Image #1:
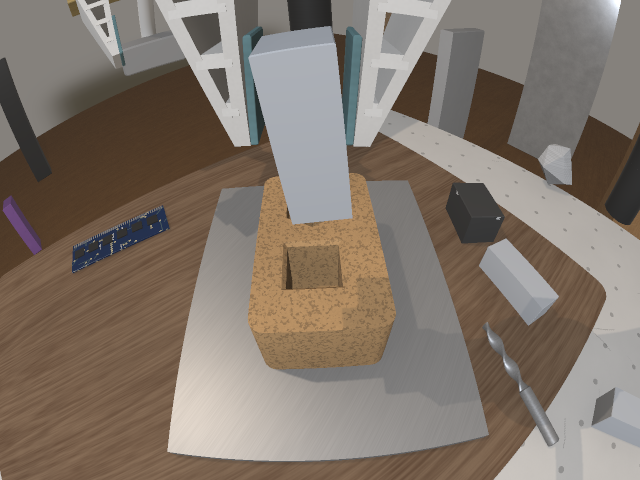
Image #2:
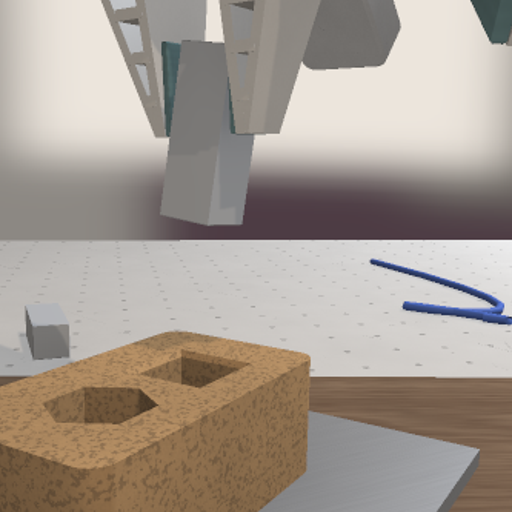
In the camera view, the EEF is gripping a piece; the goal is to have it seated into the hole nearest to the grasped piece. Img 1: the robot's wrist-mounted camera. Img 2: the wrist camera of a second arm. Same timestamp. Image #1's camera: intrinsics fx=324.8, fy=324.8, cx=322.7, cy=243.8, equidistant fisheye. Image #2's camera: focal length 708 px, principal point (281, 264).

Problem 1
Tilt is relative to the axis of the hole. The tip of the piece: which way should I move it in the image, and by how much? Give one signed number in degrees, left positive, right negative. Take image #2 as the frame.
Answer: -7°
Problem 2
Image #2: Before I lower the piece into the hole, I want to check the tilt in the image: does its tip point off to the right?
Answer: No
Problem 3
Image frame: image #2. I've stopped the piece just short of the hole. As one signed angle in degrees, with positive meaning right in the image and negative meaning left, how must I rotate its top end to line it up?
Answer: -7°
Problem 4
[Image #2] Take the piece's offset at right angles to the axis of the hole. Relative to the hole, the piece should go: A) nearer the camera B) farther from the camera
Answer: A
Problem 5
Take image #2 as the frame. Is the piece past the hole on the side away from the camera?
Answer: Yes
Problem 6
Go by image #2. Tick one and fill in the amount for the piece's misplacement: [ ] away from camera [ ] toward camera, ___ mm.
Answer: Away from camera, 11.8 mm
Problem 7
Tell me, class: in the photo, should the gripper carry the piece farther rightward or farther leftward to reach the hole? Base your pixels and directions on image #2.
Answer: It should carry it farther leftward.
